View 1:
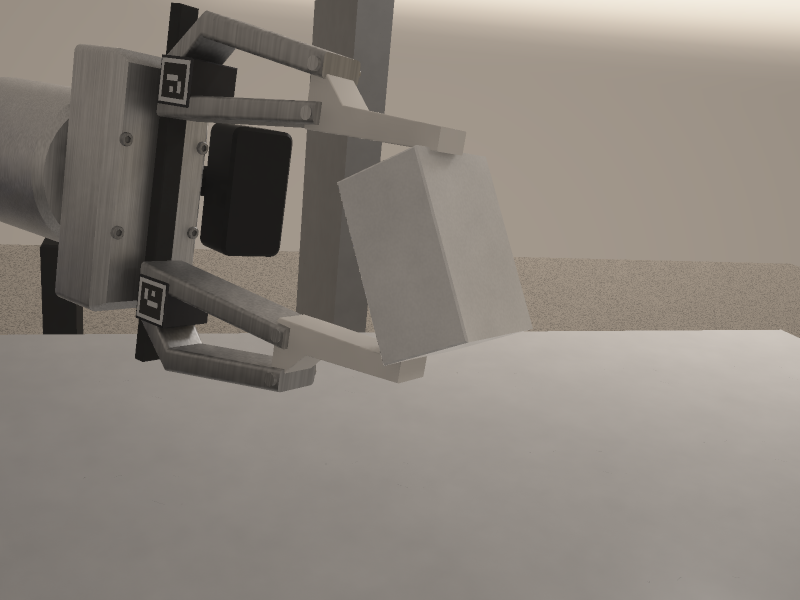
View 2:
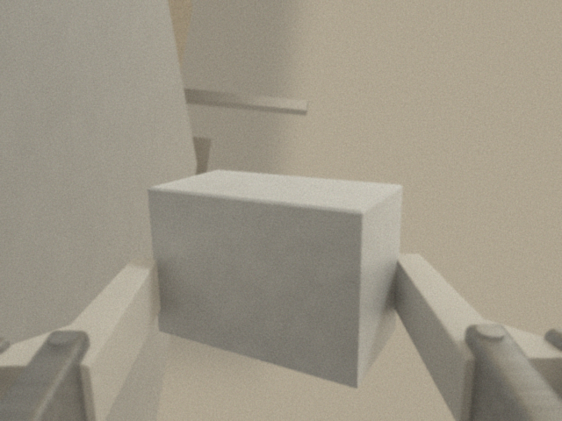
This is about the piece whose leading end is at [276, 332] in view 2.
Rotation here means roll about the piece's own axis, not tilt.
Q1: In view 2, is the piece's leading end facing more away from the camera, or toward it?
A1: Away
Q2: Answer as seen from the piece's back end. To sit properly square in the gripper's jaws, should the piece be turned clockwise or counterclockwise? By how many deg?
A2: Counterclockwise, 29°
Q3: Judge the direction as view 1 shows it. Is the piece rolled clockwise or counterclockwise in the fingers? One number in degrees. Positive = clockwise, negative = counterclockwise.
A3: -29
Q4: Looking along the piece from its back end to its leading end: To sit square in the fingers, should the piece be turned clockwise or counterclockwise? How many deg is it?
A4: Counterclockwise, 29°
